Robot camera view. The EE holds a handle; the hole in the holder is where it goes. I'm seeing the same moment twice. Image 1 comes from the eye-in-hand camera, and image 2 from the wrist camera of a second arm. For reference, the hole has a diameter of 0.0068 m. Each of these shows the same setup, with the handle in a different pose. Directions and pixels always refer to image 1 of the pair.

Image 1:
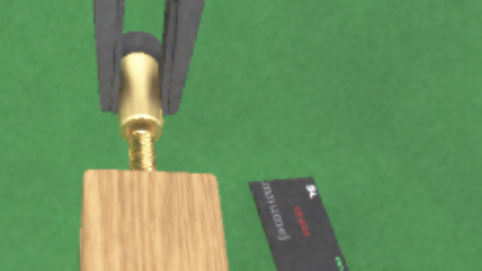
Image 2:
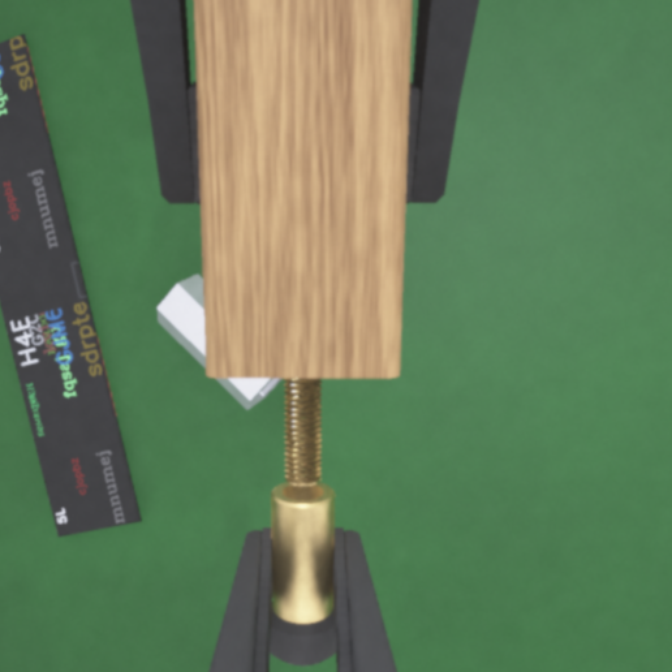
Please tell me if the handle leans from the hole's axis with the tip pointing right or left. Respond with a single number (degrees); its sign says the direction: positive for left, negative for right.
0
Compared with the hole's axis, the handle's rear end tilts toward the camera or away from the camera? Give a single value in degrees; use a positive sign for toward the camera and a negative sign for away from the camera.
0

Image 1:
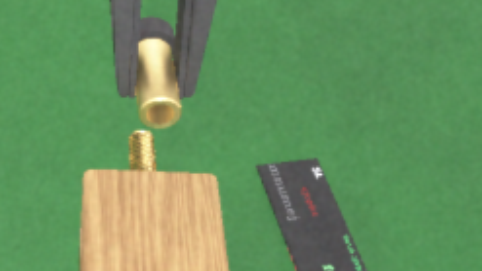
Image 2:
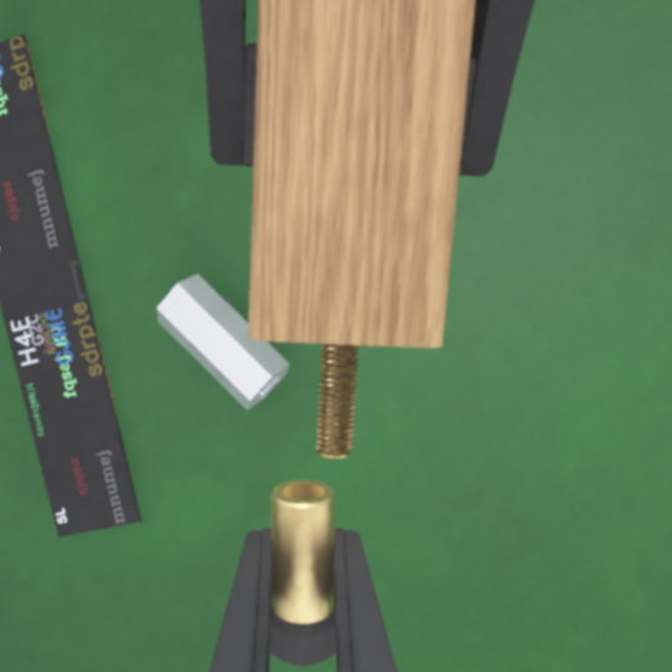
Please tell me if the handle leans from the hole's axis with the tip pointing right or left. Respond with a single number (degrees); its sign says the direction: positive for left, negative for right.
-2

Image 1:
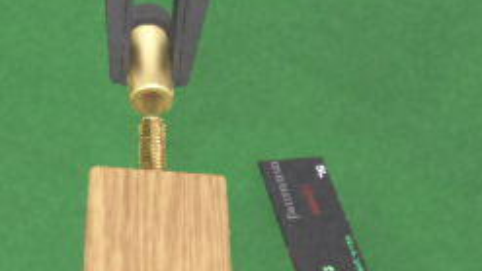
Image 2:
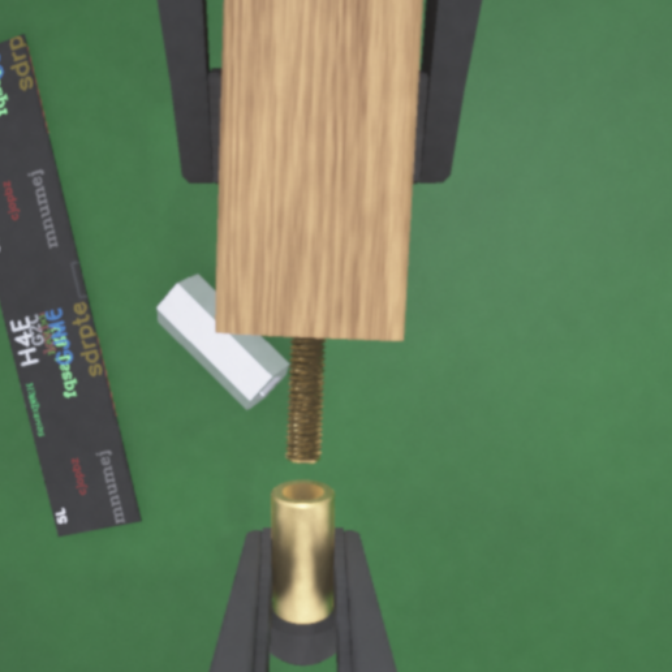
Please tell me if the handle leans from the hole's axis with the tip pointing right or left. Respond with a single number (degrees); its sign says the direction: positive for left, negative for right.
-3
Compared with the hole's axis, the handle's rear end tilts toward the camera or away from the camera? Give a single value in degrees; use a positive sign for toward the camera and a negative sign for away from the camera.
-7
